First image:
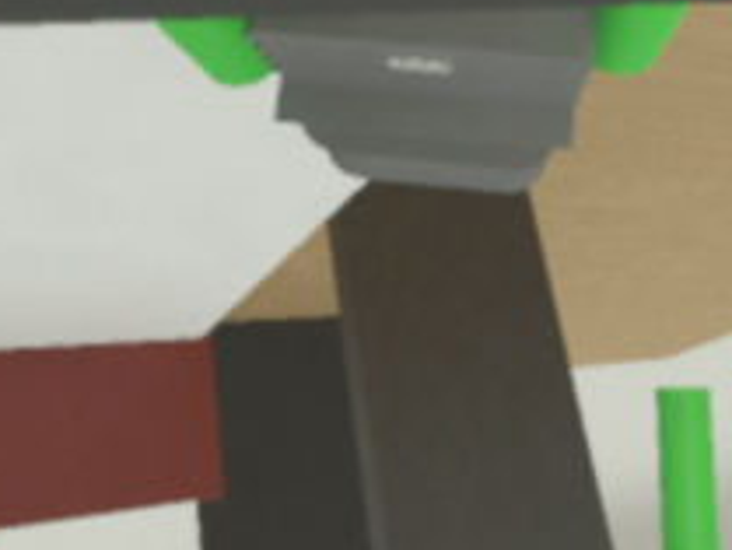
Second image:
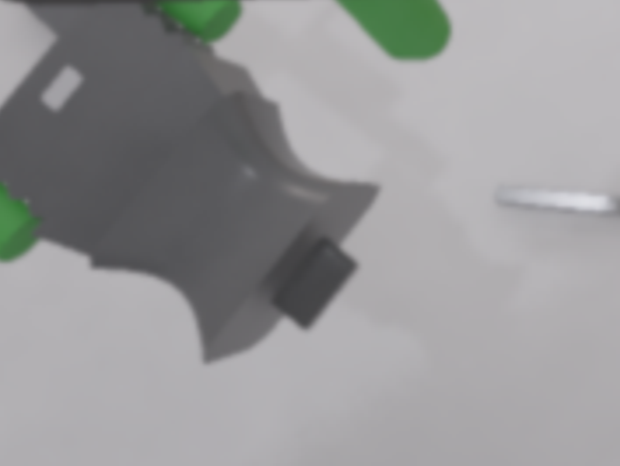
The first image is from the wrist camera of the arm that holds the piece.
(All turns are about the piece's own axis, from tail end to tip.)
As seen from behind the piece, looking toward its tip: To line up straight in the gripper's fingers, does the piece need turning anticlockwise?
yes
